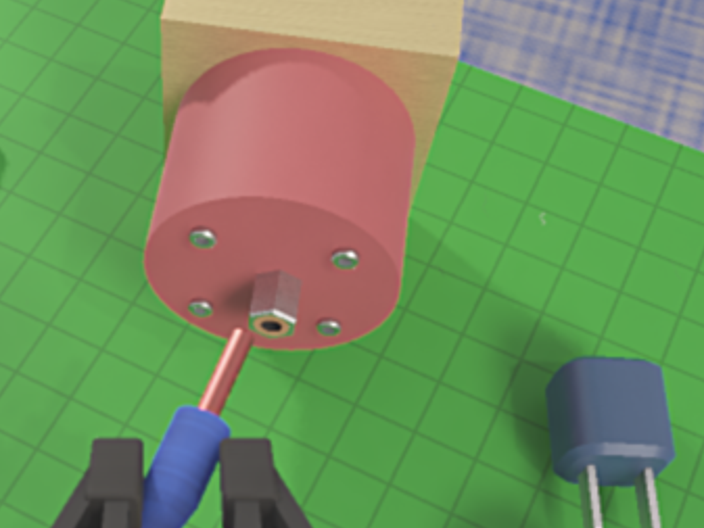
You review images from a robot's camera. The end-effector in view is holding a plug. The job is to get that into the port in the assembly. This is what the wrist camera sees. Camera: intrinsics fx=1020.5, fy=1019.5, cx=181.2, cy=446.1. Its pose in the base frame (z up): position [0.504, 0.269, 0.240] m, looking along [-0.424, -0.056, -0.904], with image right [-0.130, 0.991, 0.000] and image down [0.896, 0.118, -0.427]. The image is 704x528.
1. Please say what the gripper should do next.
Swing the plug's tail end 13° to the right, pivoting on its tip. Shift the plug 4.6 mm to the right and 31.8 mm further from the camera. Then push it straight in.
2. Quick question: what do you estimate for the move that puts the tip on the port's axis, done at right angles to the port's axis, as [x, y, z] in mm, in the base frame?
[0.2, 3.9, -31.9]
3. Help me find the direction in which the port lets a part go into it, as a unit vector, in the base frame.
[-1.00, 0.05, 0.00]
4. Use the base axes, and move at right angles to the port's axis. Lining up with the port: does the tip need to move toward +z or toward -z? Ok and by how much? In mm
-z, 31.9 mm
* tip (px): [244, 334]
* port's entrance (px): [271, 326]
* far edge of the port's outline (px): [270, 331]
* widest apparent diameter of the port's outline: 22 px
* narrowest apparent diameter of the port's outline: 12 px
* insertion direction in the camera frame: [0.18, -0.89, 0.42]
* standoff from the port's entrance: 22.6 mm
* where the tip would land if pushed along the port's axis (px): [263, 226]
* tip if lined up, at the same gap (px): [255, 423]
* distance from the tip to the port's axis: 32.1 mm
